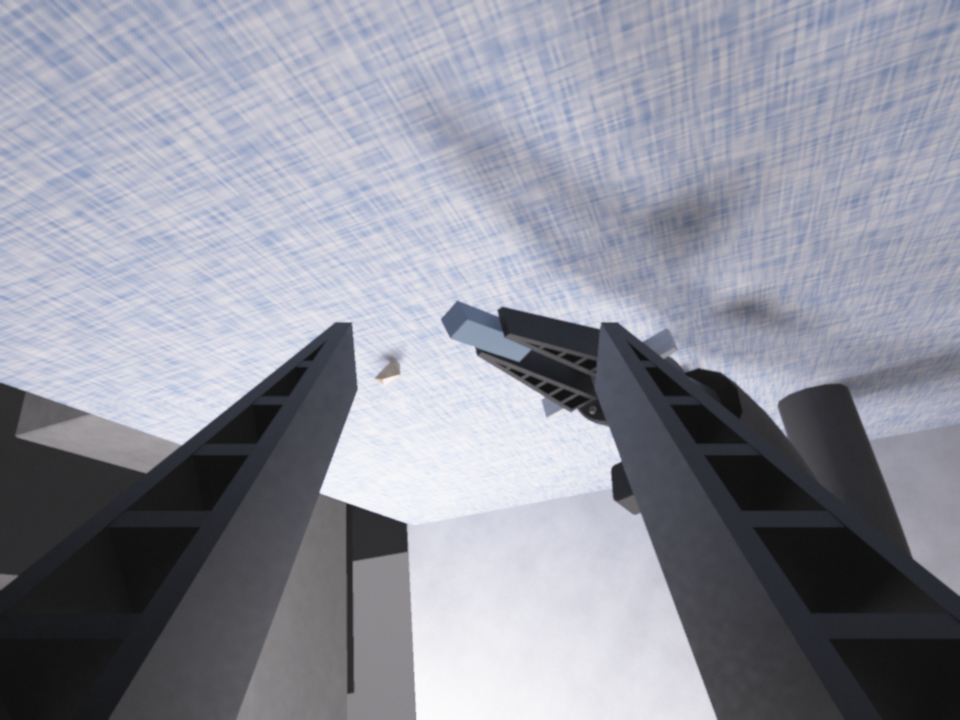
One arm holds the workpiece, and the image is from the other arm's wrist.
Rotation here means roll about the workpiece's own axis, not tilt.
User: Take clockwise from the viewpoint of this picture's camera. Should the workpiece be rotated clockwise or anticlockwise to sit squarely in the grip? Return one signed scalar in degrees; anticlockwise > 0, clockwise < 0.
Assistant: -13

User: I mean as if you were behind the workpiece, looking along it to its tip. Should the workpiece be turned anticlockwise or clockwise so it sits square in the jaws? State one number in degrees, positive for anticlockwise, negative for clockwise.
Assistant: 13

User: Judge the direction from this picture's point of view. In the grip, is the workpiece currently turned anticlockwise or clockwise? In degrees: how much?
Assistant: 13° anticlockwise
